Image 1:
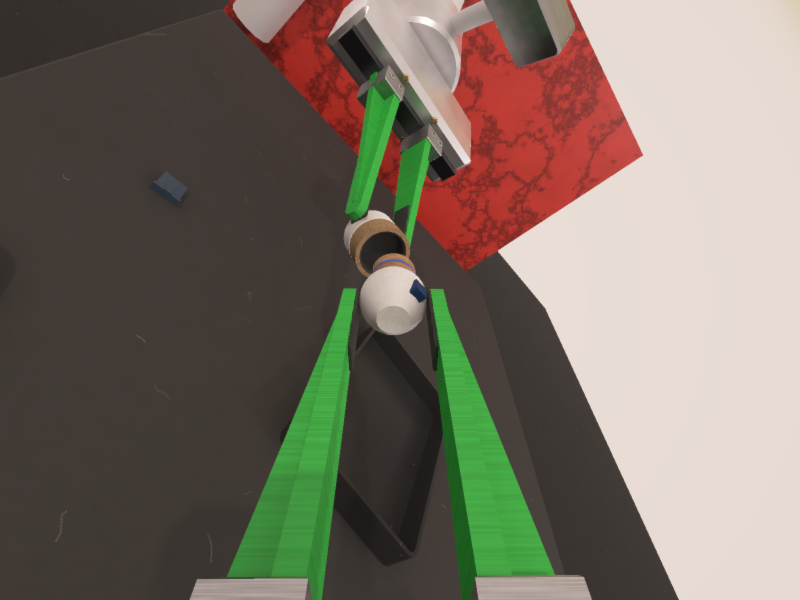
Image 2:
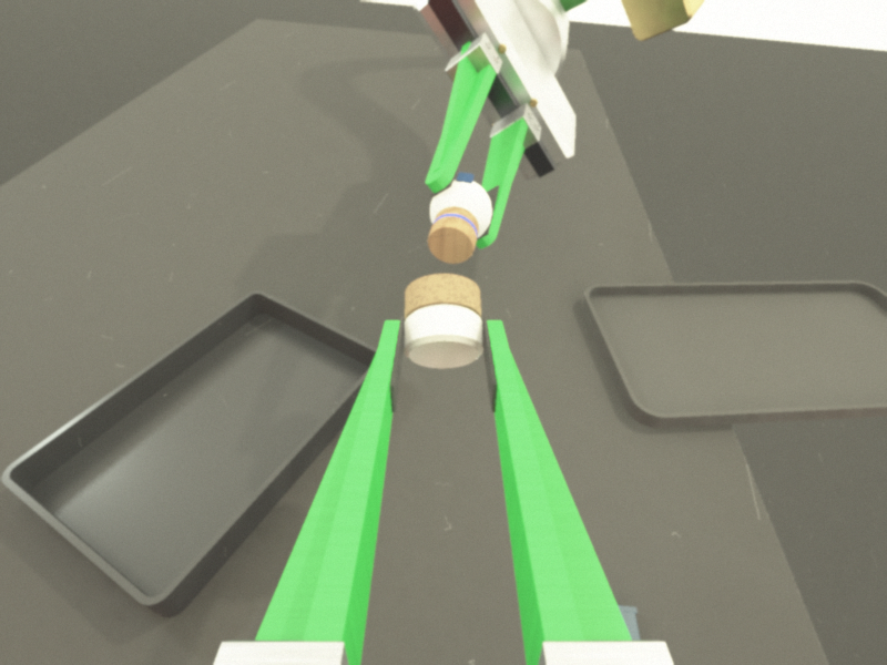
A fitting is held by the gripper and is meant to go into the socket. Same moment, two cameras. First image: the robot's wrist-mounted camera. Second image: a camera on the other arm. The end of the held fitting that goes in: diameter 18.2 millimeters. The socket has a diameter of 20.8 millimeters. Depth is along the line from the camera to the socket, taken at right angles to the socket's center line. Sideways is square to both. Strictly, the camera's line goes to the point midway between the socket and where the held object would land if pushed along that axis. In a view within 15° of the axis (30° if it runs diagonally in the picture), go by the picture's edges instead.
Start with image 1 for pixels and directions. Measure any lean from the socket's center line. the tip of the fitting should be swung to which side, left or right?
left

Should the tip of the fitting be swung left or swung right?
It should be swung left.

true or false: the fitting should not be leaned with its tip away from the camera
true

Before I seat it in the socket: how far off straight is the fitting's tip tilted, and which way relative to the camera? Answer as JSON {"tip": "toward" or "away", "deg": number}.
{"tip": "away", "deg": 11}

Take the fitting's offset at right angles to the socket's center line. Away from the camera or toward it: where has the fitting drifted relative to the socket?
Toward it

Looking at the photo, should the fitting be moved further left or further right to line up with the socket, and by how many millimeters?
Further right, 0.9 mm

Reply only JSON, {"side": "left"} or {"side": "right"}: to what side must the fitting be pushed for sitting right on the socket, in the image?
{"side": "right"}
